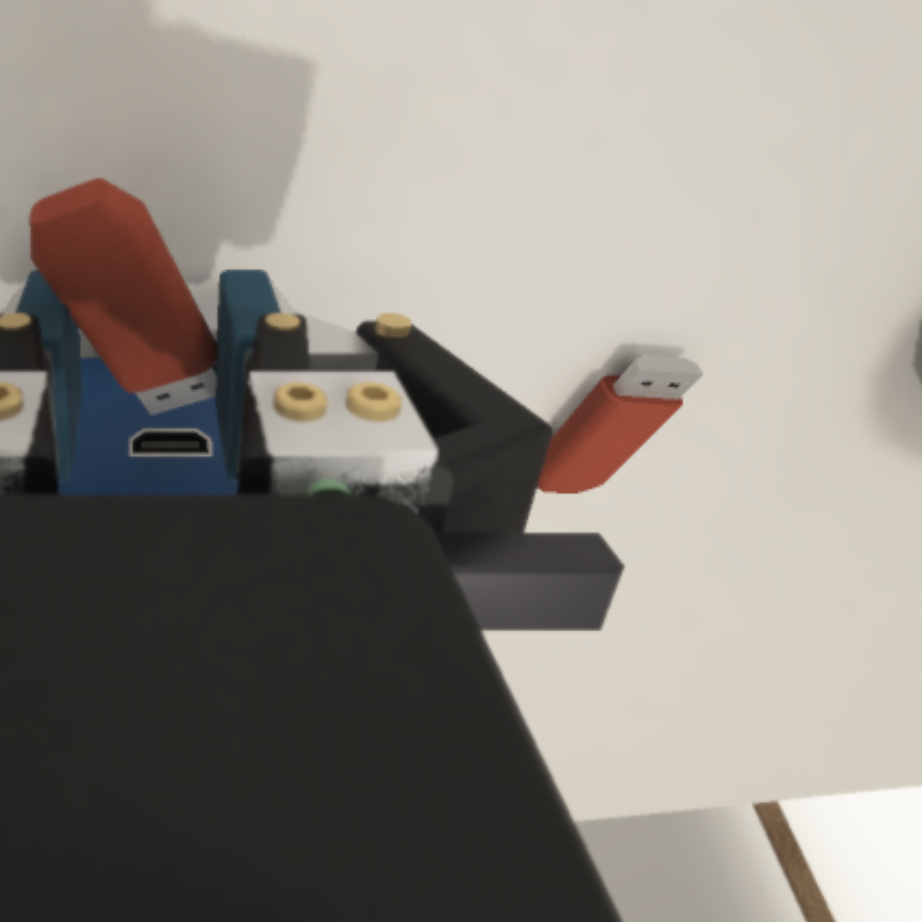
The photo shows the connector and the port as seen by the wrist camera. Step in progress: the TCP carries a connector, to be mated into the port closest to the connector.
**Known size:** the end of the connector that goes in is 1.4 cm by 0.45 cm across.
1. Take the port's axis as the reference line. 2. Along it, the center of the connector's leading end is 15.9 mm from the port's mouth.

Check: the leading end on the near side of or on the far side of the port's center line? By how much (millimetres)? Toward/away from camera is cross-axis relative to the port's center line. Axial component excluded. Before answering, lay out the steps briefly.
Leading end at [187, 395], port at [170, 442]
Gap along the axis ≈ 15.9 mm
Pushed straight in, it lands at [184, 446]
Its miss has a component of 3.3 px to the near side
Scale that way ≈ 4.29 px/mm
Offset = 3.3 / 4.29 = 0.8 mm
Answer: Near side, 0.8 mm
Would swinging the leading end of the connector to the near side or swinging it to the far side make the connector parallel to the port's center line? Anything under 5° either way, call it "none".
none
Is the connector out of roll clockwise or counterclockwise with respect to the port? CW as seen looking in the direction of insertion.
Counterclockwise
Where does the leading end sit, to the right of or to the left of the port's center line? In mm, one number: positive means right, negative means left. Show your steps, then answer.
Leading end at [187, 395], port at [170, 442]
Gap along the axis ≈ 15.9 mm
Pushed straight in, it lands at [184, 446]
Its miss has a component of 14.0 px right
Scale that way ≈ 5.19 px/mm
Offset = 14.0 / 5.19 = 2.7 mm
Answer: 2.7
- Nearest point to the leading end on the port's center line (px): [172, 390]
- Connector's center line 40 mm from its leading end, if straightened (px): [197, 216]
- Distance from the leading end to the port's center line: 2.8 mm
